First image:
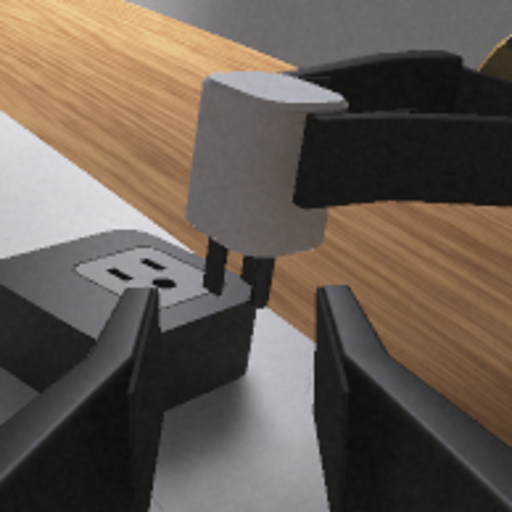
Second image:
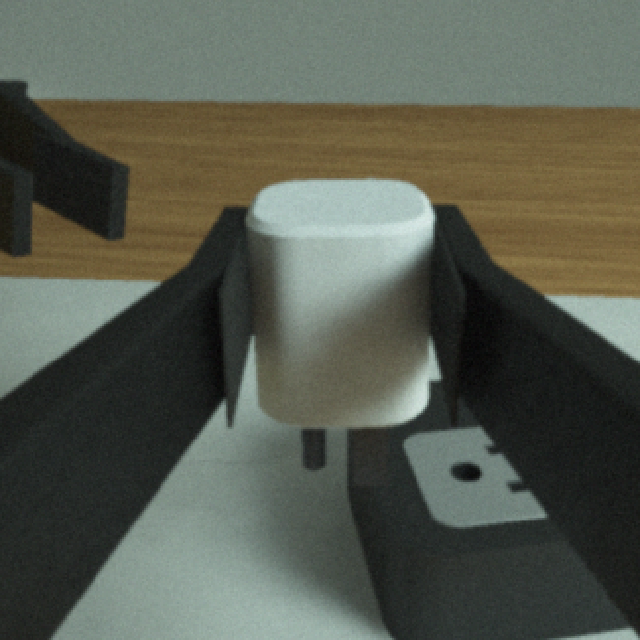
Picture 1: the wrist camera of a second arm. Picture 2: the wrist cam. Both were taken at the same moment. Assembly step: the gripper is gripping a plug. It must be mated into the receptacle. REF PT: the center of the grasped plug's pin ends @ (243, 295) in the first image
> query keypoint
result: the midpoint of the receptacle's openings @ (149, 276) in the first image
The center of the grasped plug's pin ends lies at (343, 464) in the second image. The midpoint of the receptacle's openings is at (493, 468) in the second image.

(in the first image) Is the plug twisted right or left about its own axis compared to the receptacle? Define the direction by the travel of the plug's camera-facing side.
left

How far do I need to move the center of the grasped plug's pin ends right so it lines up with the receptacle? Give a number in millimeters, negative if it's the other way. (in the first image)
-25

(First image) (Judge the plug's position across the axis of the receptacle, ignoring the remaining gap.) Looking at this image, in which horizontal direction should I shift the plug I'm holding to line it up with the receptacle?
To the left.

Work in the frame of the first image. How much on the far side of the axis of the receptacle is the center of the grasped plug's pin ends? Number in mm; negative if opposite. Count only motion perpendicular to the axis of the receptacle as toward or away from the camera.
-20

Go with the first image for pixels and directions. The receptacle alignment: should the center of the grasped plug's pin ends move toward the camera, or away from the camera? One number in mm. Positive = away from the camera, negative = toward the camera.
20

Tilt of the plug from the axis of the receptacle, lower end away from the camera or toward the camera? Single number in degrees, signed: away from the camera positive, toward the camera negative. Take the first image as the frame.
0
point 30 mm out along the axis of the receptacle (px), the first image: (160, 172)
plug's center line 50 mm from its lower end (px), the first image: (273, 106)
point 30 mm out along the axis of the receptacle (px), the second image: (503, 341)
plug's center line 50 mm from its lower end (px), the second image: (340, 227)
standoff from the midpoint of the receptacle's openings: 6 mm
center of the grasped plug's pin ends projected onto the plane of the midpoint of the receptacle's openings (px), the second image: (344, 491)
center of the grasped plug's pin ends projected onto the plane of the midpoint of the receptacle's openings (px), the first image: (240, 318)

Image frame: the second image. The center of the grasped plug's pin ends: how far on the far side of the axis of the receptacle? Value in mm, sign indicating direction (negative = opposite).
-11
